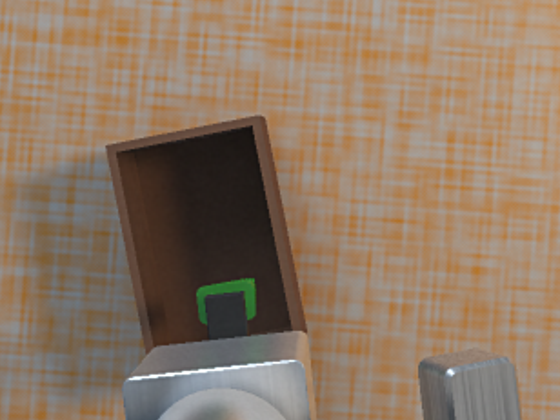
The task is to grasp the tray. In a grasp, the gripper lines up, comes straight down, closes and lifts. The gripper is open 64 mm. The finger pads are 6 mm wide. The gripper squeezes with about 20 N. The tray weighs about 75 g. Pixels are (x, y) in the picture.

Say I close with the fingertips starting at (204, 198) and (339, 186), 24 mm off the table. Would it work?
Yes.
